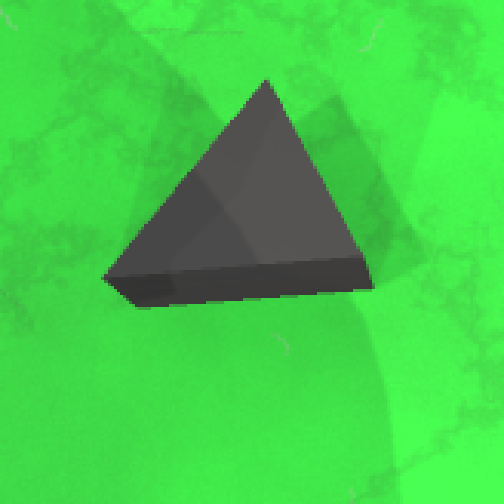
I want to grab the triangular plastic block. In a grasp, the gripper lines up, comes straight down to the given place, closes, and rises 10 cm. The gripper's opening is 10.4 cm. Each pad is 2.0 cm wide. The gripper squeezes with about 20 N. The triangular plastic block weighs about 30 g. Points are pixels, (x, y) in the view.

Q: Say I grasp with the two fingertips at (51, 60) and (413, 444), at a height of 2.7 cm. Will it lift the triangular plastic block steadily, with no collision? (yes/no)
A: yes
